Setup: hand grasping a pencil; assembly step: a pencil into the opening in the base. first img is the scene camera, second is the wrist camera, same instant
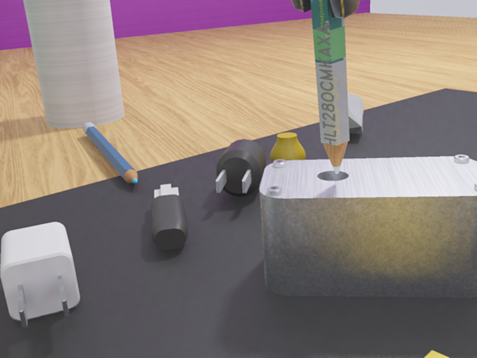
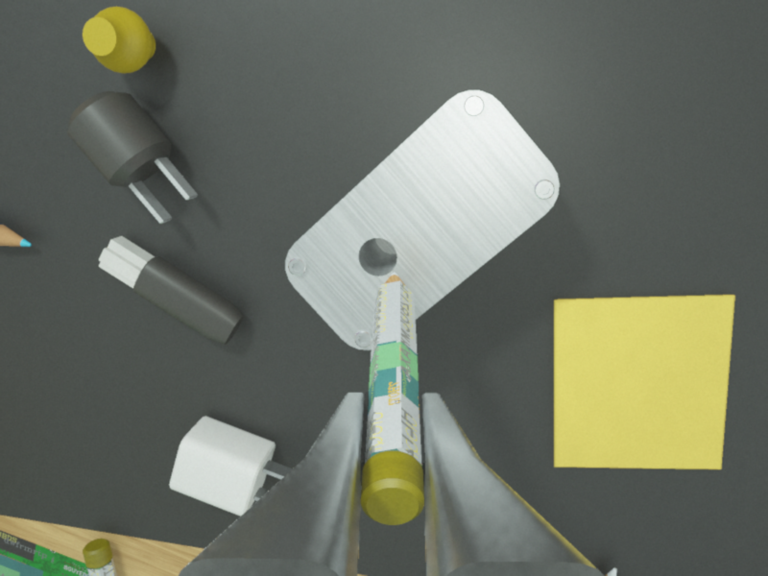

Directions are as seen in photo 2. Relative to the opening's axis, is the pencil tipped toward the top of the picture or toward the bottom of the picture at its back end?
down

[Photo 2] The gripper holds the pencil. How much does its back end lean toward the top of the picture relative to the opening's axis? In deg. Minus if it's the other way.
-12

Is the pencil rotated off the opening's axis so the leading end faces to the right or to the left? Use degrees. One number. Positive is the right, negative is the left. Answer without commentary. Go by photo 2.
-8

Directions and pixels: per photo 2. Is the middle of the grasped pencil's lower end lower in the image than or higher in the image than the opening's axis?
lower

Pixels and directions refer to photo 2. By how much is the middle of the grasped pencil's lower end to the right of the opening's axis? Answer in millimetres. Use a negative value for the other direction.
5

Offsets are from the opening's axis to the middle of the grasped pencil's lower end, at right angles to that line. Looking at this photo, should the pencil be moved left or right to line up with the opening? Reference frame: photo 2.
It should be moved left.
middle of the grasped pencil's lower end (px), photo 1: (336, 173)
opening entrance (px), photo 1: (332, 175)
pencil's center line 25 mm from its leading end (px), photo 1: (333, 107)
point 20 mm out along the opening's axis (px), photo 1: (332, 121)
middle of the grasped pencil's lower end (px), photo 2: (394, 273)
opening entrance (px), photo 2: (377, 257)
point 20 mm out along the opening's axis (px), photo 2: (365, 274)
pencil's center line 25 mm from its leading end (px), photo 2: (393, 319)
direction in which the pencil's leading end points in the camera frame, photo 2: [0.01, -0.48, 0.88]
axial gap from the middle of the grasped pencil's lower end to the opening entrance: 3 mm
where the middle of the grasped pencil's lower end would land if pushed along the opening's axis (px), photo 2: (395, 271)
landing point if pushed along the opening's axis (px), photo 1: (337, 181)

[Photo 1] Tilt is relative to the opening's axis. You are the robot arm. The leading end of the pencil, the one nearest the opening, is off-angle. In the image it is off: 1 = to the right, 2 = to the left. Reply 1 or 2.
1

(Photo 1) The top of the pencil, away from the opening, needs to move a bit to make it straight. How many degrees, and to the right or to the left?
2° to the right
